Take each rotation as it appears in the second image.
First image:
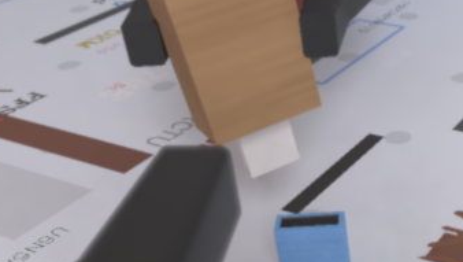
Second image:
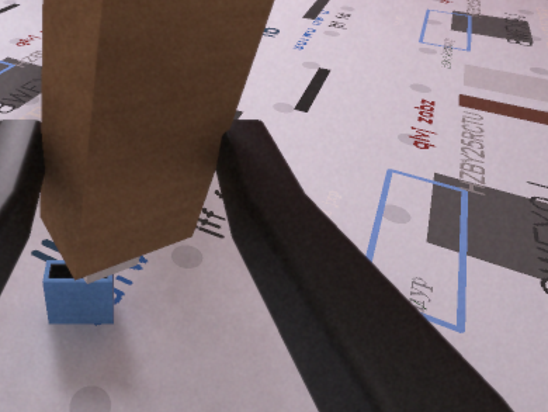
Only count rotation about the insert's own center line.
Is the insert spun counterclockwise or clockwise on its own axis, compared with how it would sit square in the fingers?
counterclockwise

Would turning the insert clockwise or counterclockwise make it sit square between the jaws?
clockwise

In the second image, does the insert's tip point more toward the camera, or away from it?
away

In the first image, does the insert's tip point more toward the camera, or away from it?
away
